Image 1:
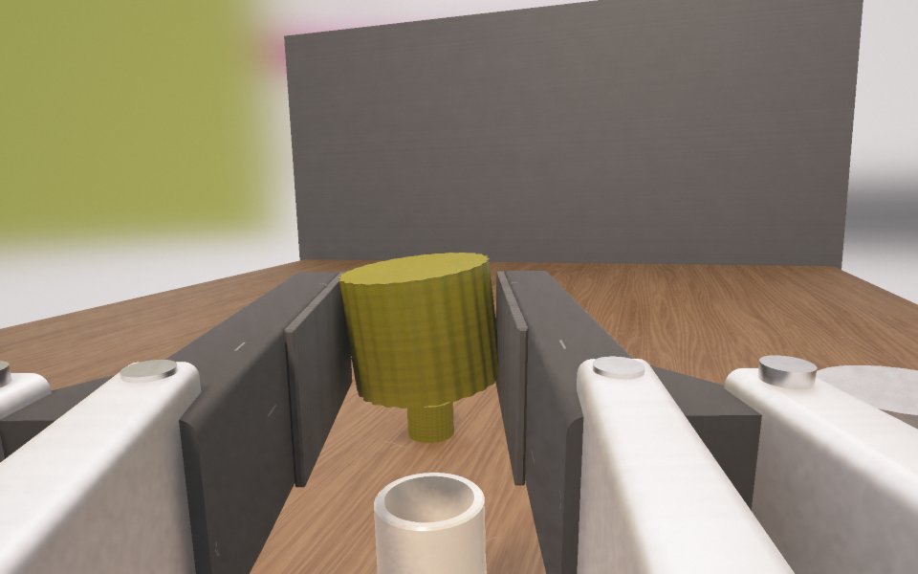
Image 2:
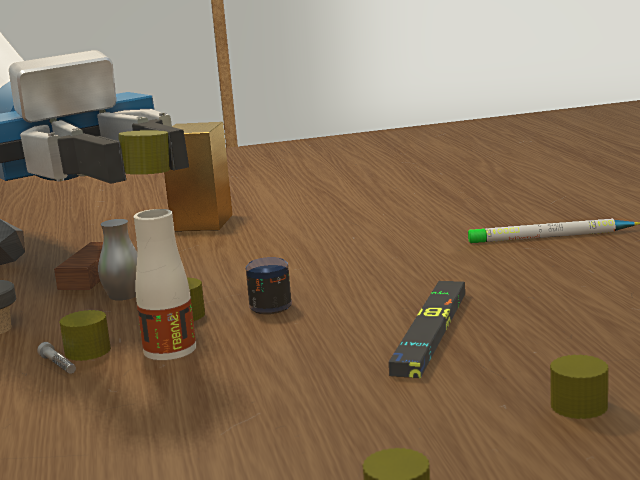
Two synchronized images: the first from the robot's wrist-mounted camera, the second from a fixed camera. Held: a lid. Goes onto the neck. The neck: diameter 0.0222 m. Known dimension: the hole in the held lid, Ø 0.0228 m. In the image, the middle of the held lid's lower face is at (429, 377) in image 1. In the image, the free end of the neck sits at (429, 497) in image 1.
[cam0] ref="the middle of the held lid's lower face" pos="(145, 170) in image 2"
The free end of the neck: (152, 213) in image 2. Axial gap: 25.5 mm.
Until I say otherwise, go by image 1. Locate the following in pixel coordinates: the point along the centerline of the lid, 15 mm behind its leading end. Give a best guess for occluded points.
(418, 302)

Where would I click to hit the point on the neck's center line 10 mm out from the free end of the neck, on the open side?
(427, 450)

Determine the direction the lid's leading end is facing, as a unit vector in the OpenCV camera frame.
[0.12, 0.97, 0.21]

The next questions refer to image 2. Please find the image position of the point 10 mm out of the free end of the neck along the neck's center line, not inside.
(150, 197)

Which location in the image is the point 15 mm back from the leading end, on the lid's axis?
(143, 144)

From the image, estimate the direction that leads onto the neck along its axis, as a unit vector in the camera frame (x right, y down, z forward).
[0.07, 0.95, 0.29]

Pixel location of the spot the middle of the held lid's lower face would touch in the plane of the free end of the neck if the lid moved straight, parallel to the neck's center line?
(150, 213)

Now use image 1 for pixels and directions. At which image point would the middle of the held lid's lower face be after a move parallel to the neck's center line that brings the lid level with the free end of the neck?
(433, 501)

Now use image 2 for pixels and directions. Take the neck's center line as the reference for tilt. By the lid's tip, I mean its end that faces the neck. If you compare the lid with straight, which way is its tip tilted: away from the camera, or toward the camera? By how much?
Toward the camera, 4.0 degrees

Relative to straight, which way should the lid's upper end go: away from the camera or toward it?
Its upper end should go toward the camera.

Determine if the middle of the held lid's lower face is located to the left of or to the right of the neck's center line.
left

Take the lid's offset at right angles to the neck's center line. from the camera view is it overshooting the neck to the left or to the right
to the left

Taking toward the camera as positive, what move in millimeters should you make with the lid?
1.0 mm

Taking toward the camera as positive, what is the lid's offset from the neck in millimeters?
-1.0 mm

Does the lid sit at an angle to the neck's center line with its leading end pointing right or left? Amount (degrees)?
4.4° left
